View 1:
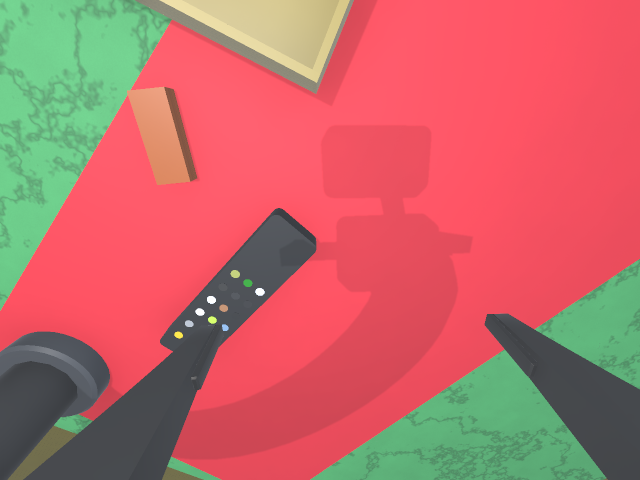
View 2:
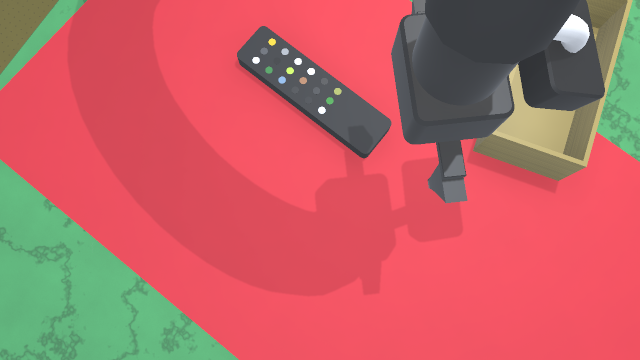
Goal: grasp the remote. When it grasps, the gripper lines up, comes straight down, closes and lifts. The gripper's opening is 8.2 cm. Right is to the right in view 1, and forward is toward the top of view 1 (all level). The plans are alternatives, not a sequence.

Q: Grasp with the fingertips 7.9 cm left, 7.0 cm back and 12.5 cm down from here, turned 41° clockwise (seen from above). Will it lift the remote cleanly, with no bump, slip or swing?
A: Yes.

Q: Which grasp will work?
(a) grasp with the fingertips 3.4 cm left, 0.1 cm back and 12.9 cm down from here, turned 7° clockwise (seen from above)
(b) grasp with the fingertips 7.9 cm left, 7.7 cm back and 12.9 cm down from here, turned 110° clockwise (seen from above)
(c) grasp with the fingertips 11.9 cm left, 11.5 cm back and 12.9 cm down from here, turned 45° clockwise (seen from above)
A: (c)

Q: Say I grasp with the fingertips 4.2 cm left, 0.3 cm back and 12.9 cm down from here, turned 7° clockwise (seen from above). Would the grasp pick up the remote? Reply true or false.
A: false

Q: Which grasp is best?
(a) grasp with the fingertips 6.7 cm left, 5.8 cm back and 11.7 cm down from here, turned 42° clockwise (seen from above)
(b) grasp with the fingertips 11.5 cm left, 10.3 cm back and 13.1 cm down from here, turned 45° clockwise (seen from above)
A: (b)

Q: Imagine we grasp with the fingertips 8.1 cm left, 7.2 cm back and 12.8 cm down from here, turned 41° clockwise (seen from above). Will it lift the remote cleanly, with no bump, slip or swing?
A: Yes.

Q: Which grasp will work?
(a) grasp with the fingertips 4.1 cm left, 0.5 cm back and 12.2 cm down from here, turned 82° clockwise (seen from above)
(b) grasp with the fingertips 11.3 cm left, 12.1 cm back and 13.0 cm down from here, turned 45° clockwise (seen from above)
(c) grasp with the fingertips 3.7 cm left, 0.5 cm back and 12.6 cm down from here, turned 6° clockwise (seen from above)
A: (b)
